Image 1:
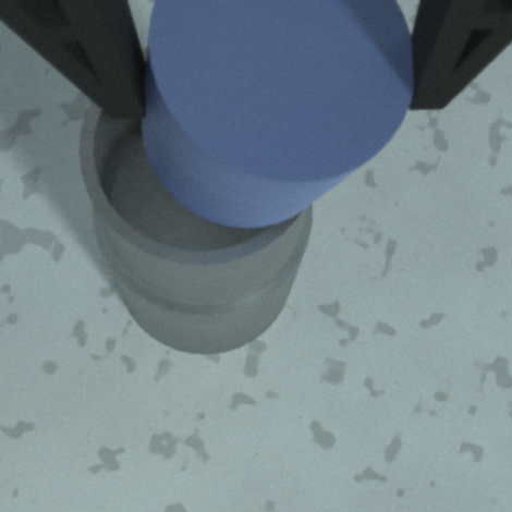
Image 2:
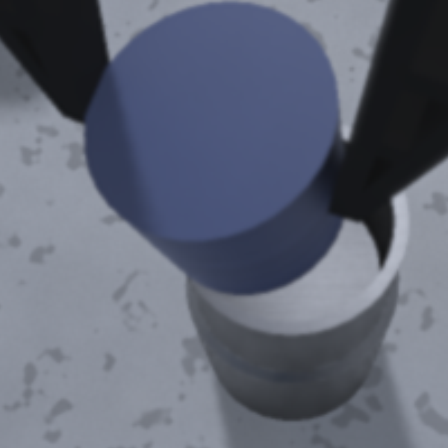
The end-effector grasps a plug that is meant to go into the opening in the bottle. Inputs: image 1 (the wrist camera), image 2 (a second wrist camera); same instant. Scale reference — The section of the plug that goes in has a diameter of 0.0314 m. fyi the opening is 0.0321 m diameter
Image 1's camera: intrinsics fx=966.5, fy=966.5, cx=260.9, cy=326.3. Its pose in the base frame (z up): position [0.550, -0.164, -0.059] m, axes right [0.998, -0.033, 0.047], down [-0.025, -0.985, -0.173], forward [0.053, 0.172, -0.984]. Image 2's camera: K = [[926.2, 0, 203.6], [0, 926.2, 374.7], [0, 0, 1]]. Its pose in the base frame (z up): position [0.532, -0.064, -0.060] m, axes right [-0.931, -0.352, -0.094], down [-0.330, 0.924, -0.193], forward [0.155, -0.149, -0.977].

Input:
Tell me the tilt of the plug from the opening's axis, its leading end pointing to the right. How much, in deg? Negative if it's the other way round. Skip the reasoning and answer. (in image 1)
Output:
-10

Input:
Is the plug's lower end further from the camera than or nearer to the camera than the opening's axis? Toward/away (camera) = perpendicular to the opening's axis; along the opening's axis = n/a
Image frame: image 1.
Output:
further
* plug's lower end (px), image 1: (241,131)
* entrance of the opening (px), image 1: (200,147)
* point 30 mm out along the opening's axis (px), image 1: (196,58)
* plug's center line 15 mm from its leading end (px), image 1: (264,89)
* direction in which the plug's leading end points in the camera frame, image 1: [-0.22, 0.18, 0.96]
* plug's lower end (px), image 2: (251,204)
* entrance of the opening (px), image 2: (290,221)
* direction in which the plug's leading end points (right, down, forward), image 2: [0.26, 0.25, 0.93]
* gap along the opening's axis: 4 mm
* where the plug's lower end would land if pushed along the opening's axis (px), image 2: (252,214)
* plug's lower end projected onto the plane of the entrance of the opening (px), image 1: (240,142)
